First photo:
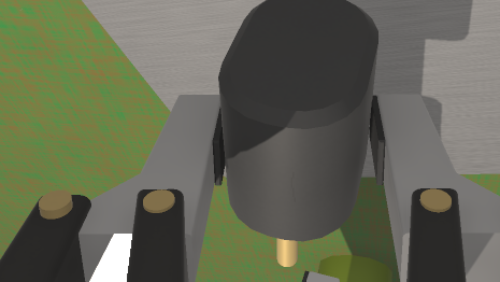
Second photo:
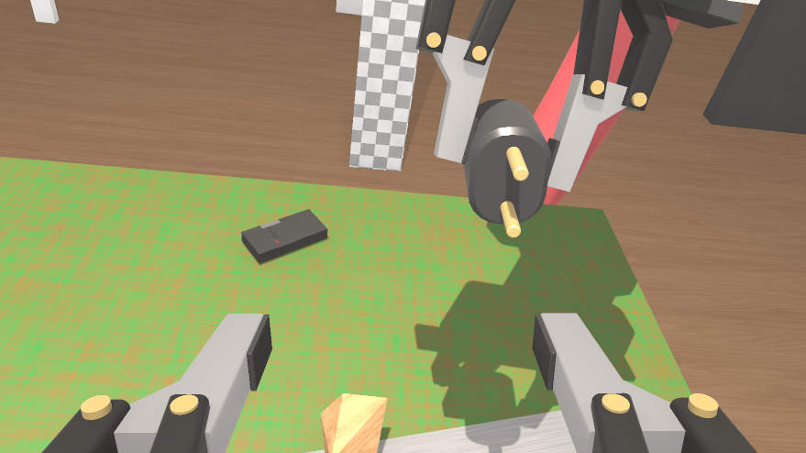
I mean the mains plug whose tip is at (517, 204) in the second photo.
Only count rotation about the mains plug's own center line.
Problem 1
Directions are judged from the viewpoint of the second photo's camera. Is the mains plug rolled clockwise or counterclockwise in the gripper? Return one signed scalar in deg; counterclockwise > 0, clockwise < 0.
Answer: 14

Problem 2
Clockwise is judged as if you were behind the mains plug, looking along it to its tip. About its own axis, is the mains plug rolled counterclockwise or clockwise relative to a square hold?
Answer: clockwise

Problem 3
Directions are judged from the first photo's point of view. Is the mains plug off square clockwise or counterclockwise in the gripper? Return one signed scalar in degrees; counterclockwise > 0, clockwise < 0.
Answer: -14
